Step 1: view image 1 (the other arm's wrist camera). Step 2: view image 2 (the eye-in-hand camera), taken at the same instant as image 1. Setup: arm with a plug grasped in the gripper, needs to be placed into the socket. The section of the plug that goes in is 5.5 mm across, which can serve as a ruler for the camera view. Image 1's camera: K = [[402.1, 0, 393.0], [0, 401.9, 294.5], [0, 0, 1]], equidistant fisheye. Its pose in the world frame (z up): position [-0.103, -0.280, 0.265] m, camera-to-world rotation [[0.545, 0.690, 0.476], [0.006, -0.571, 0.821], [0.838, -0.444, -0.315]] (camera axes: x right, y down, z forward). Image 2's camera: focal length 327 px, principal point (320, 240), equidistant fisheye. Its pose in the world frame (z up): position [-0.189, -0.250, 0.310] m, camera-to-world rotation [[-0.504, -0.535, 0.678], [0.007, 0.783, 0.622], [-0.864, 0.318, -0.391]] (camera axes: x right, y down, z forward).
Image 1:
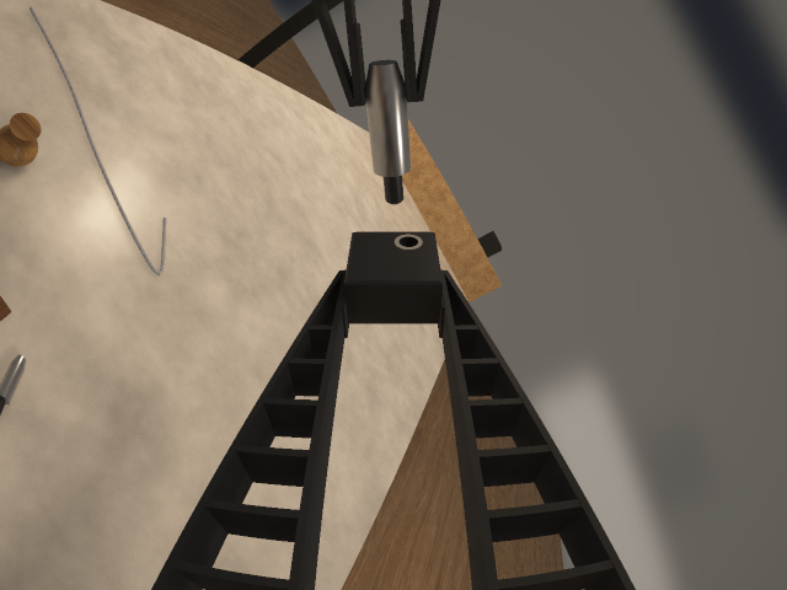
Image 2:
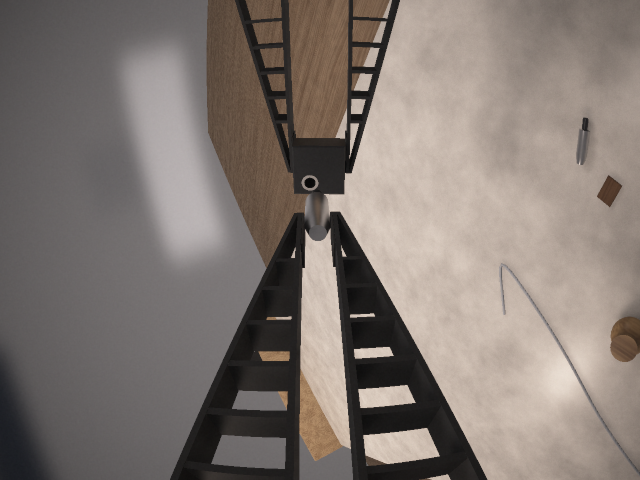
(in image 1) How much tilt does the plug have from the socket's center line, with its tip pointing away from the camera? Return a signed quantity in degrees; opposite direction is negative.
4
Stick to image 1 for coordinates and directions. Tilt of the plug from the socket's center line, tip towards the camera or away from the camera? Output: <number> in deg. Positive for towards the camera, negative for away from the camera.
-4
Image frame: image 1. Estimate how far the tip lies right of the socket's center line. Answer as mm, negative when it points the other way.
-4
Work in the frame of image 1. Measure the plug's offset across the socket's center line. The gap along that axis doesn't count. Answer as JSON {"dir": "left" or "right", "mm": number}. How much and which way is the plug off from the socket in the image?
{"dir": "left", "mm": 4}
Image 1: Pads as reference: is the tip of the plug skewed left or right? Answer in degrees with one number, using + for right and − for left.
0
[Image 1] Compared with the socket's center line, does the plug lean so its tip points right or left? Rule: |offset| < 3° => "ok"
right
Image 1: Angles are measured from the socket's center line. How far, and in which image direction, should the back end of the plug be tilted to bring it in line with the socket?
4° to the right
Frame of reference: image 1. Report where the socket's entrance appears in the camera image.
(408, 241)
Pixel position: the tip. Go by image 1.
(394, 201)
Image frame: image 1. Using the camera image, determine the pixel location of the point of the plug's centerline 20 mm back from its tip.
(389, 139)
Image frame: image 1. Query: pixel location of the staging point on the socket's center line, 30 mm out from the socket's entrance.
(410, 152)
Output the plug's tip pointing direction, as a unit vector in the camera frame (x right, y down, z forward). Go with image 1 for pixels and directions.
[0.07, 0.71, 0.70]
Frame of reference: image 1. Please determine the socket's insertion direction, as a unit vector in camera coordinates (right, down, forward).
[0.00, 0.76, 0.65]
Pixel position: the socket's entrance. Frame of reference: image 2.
(309, 182)
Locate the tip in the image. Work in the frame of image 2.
(316, 194)
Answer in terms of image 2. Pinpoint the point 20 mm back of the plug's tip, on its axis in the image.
(317, 210)
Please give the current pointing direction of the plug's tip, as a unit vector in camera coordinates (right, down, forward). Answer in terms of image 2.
[-0.02, -0.48, 0.88]
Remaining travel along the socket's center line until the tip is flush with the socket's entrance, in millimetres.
15 mm
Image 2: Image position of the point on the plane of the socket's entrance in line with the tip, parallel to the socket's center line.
(318, 182)
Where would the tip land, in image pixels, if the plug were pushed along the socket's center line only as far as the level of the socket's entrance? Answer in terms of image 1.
(394, 242)
